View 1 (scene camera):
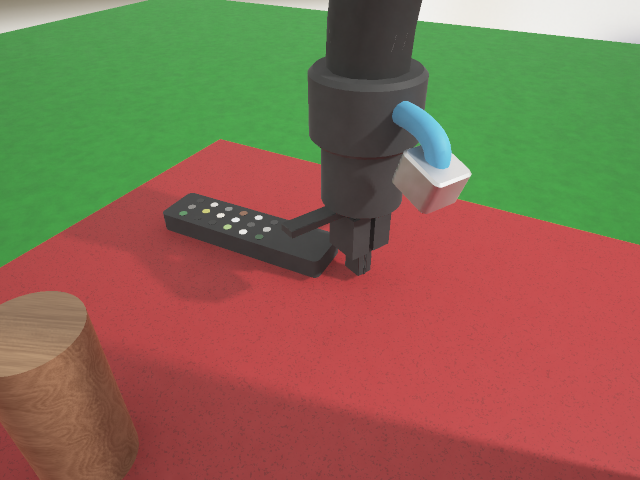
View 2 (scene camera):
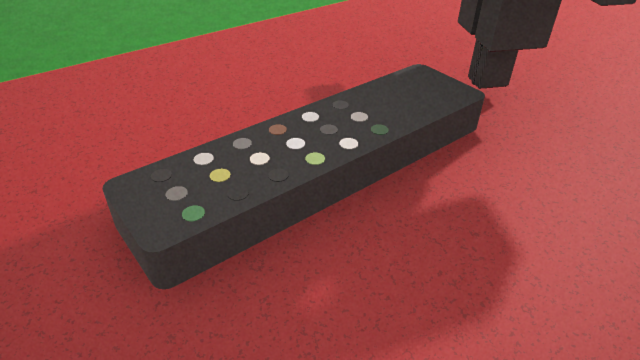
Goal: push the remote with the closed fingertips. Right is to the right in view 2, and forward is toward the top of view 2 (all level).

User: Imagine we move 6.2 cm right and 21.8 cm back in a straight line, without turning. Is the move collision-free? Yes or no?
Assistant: No
